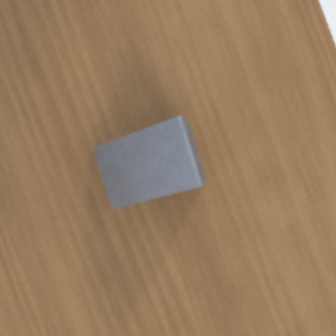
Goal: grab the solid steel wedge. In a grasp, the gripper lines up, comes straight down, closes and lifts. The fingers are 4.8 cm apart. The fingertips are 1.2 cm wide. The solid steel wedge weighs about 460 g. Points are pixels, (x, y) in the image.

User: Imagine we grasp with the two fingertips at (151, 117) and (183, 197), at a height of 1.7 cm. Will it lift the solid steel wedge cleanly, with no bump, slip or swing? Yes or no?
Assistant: Yes
